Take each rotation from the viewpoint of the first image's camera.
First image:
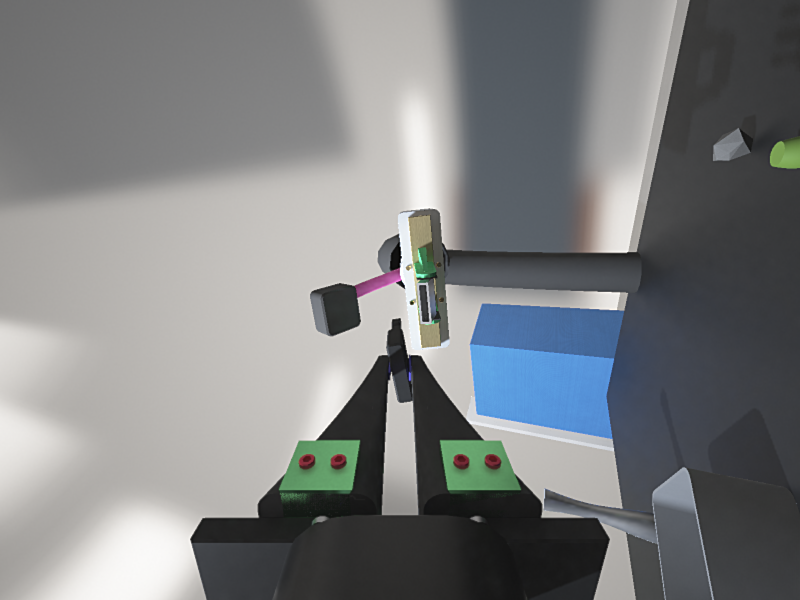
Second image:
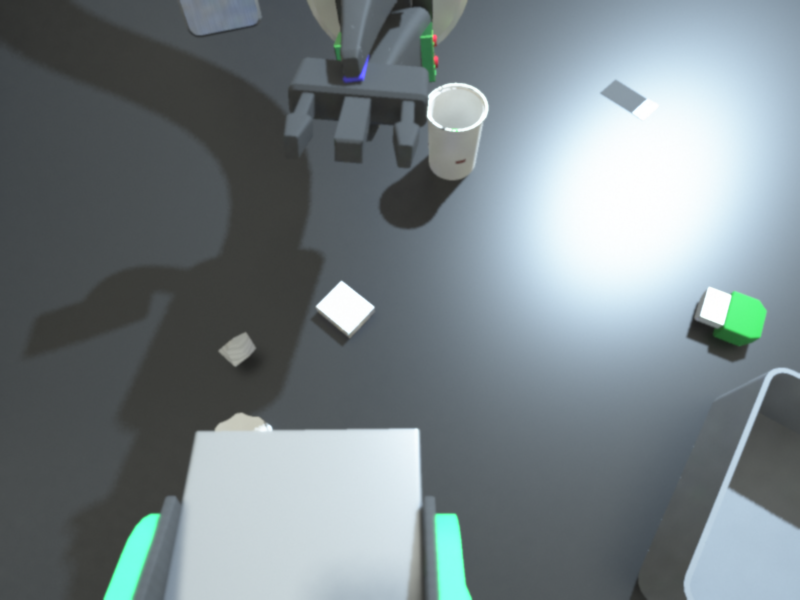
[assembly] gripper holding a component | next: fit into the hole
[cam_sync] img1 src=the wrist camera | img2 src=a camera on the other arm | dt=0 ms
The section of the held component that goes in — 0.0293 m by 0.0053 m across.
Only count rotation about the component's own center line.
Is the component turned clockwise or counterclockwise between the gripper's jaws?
counterclockwise
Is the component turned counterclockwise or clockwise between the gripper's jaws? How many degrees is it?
counterclockwise, 10°
